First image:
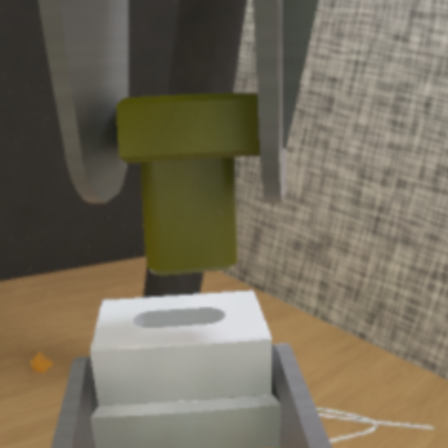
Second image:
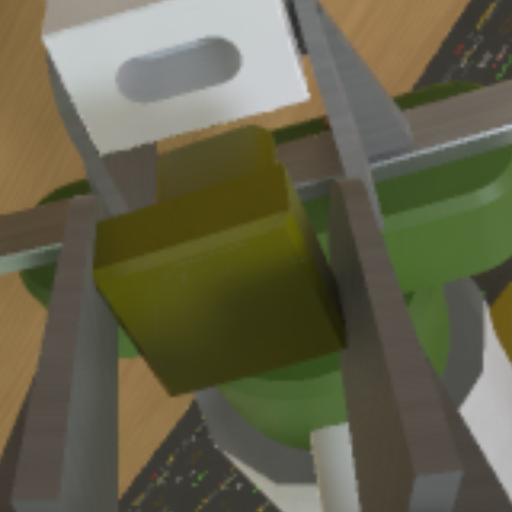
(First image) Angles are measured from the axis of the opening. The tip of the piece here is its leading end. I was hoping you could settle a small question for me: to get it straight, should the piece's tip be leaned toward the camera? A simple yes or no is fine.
No
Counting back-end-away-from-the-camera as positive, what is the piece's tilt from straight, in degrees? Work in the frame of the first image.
3 degrees
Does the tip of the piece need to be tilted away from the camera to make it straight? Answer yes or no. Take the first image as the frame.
yes
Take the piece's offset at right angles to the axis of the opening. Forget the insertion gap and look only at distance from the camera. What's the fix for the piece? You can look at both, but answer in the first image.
Move it away from the camera.
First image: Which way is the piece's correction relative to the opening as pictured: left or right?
Left
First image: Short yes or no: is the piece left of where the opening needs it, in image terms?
No
